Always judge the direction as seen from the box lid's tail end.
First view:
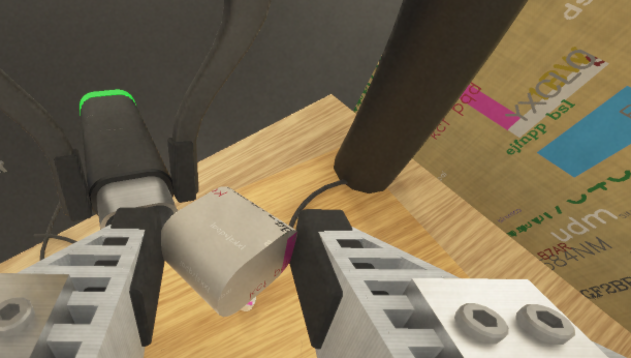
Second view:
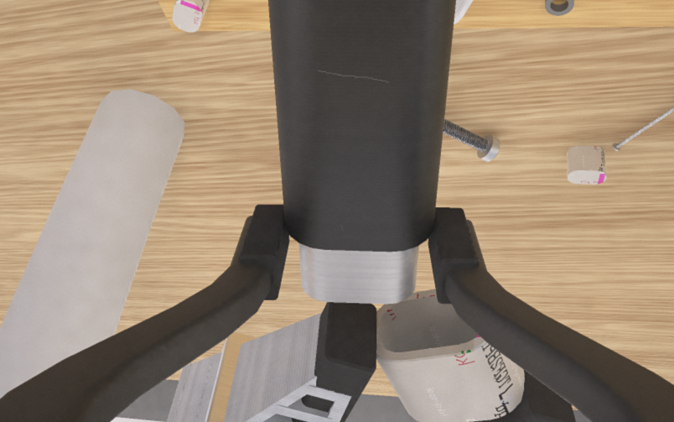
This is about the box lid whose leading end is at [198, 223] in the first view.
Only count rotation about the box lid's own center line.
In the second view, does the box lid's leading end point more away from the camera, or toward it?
toward
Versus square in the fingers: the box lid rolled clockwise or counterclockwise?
counterclockwise
